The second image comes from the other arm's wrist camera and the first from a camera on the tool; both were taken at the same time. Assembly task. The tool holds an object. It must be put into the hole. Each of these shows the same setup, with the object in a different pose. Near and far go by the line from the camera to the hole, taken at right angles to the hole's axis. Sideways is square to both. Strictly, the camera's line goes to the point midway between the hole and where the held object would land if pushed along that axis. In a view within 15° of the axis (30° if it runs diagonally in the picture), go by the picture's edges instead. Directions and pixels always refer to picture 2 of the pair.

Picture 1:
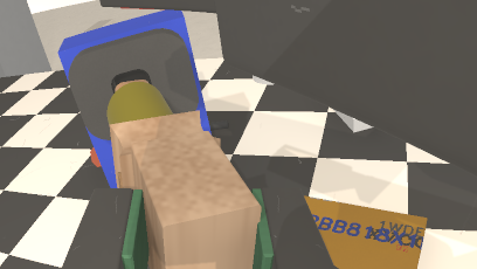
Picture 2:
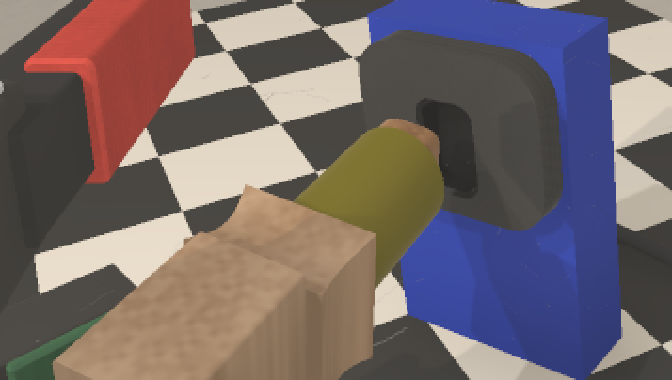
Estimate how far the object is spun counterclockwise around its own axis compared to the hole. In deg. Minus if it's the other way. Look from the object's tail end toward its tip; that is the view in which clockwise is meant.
-12

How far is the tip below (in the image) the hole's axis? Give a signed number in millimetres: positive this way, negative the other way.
-2

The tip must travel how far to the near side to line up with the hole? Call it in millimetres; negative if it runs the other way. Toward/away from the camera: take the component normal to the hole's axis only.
-1

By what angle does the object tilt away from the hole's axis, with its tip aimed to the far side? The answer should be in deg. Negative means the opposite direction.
6
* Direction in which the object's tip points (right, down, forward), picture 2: [0.42, -0.41, 0.81]

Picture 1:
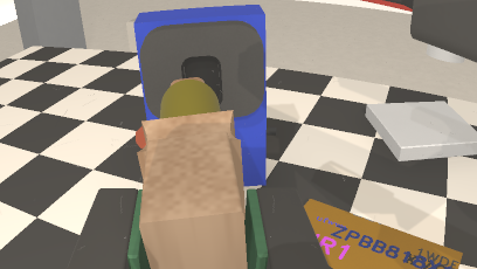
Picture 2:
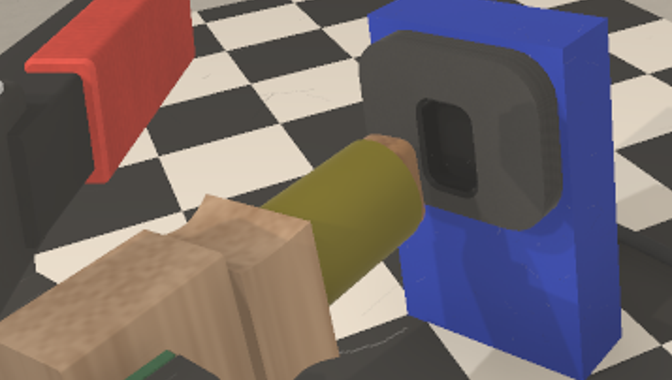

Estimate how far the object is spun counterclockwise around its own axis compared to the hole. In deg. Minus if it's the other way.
2

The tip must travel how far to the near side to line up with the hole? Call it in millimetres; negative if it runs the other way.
6

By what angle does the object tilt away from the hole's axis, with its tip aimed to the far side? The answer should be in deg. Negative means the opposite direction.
1
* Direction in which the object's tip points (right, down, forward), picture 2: [0.55, -0.36, 0.75]

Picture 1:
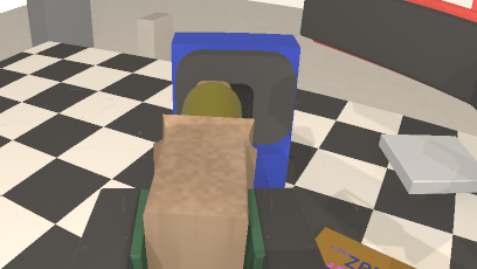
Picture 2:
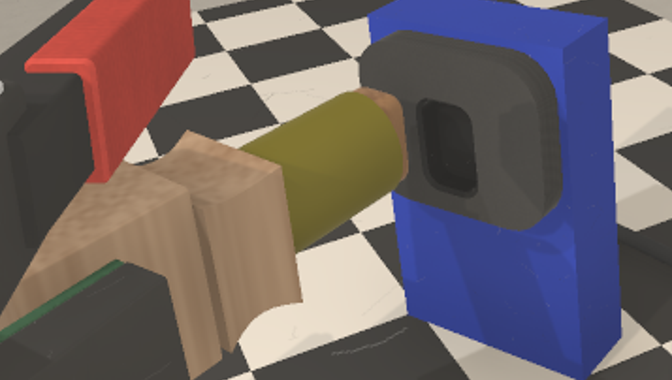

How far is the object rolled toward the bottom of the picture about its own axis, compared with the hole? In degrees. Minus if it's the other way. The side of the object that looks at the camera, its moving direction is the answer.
1

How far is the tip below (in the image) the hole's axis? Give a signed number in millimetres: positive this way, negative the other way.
-11

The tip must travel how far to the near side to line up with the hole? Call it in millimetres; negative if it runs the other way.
3

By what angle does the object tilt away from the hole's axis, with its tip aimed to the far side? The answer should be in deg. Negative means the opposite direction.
-2
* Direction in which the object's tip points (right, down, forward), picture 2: [0.62, -0.33, 0.71]
